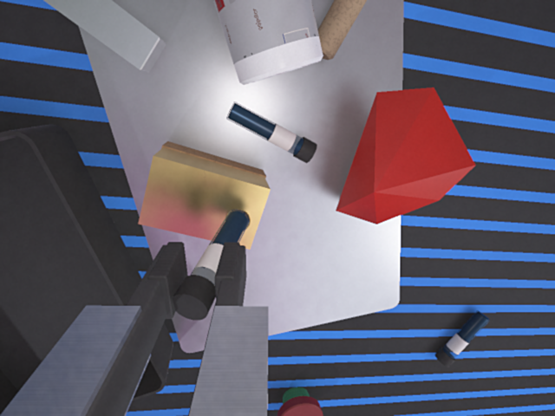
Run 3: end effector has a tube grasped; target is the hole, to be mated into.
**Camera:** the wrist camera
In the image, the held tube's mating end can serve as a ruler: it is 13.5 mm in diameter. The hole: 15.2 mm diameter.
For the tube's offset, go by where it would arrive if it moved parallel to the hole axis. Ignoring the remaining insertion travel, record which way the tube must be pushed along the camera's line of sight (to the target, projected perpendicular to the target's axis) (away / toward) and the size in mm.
Away, 6.0 mm
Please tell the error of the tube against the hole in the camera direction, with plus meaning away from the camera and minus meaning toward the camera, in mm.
-6.0 mm
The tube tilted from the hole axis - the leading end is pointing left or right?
Right
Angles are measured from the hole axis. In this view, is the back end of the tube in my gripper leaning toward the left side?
Yes
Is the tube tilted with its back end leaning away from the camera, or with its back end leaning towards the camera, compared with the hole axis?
Away
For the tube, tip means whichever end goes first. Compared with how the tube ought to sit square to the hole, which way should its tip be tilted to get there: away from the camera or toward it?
Away from the camera
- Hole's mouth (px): (237, 221)
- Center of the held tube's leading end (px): (238, 217)
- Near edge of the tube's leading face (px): (237, 209)
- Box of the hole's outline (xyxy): [225, 209, 249, 232]
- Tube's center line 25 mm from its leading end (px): (224, 244)
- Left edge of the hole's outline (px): (225, 222)
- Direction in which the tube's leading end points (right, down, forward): [0.21, -0.54, 0.81]
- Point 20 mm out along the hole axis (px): (238, 234)
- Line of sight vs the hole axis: 22°
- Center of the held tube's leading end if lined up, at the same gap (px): (238, 227)
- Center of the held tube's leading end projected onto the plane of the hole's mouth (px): (238, 211)
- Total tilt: 25°
